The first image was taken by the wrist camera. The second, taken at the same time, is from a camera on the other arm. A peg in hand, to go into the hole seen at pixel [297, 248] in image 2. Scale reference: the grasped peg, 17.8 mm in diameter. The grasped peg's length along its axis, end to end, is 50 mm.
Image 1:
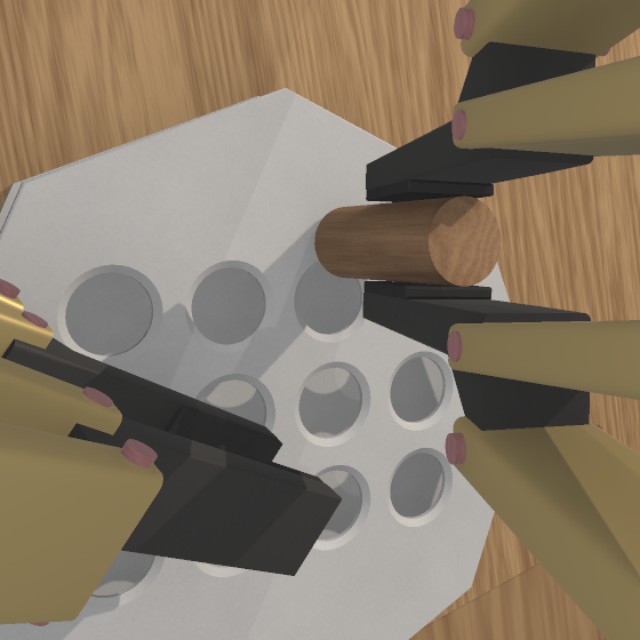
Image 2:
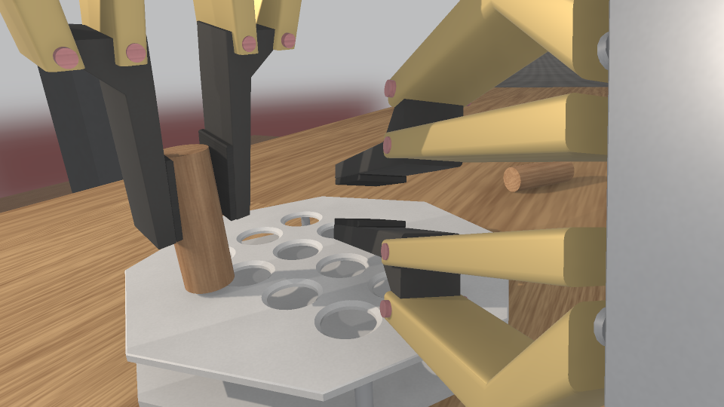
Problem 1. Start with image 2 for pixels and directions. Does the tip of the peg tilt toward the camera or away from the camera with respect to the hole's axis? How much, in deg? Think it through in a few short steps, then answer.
If it were straight, the peg would be seen about 64° from end-on
It's seen about 62° from end-on
Its rear end leans 64 - 62 = 2° toward the camera, so its tip points away from the camera
=> 2° away
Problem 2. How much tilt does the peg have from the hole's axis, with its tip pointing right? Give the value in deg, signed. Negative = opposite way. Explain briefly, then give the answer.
Tip at (210, 280)
30 mm back along its center line: (193, 205)
If it were straight, that would be at (196, 204)
The difference has a component of 3.2 px left
At about 3.05 px/mm, that's 3.2 / 3.05 = 1.0 mm
Its rear end leans asin(1.0 / 30) = 2° that way, so its tip points right
=> 2
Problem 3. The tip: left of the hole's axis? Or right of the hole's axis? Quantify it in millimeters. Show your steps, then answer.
Tip at (210, 280), hole at (297, 248)
Gap along the axis ≈ 2.2 mm
Pushed straight in, it lands at (210, 285)
Its miss has a component of 90.6 px left
Scale that way ≈ 2.55 px/mm
Offset = 90.6 / 2.55 = 35.5 mm
=> 35.5 mm left
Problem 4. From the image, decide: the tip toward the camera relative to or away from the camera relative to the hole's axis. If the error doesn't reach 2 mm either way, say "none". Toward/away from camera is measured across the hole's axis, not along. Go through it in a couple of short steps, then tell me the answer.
Image 2: tip at (210, 280), hole at (297, 248)
Image 1: tip at (346, 242), hole at (333, 404)
Let g be the gap along the axis, d the offset away from image 2's camera, and s the offset to the right in image 2
s ≈ -35.6 mm
In image 2 it looks -7.9 mm out along the axis: 0.91 g + 0.41 d + 0.04 s = -7.9
In image 1 it looks -14.0 mm out along the axis: 0.51 g + 0.86 d - 0.08 s = -14.0
Solving: g = 2.3 mm, d = -21.0 mm
=> Toward
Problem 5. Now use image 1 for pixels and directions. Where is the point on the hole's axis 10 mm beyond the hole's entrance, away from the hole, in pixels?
(352, 412)
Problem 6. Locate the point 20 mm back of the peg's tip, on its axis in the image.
(388, 241)
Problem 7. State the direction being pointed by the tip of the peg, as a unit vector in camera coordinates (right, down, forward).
[-0.55, 0.00, 0.84]
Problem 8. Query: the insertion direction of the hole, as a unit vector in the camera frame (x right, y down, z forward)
[-0.55, -0.04, 0.83]
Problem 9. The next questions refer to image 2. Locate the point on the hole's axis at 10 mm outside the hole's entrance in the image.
(295, 227)
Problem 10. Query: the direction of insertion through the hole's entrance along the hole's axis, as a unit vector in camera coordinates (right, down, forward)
[0.05, 0.95, 0.32]
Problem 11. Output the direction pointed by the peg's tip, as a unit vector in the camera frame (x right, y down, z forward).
[0.07, 0.93, 0.36]
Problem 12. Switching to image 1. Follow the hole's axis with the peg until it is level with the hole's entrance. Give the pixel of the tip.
(342, 242)
